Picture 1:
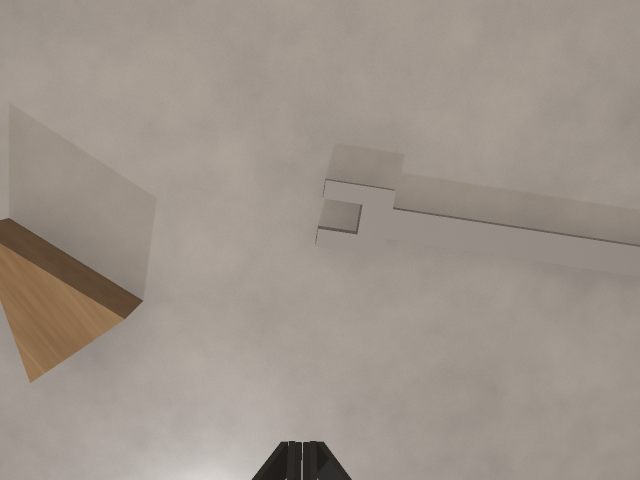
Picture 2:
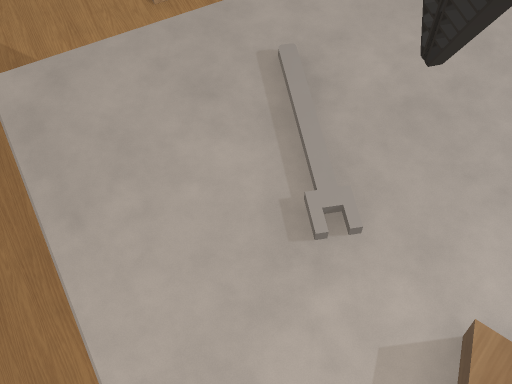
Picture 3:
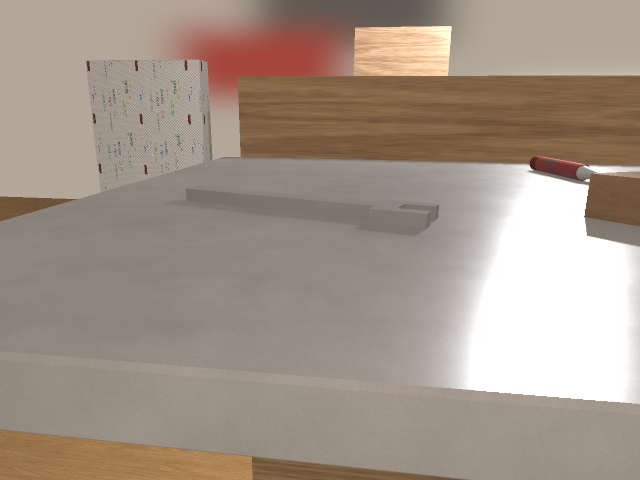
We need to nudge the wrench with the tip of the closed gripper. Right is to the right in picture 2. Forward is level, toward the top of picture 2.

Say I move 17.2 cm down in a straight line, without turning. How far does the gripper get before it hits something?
All the way
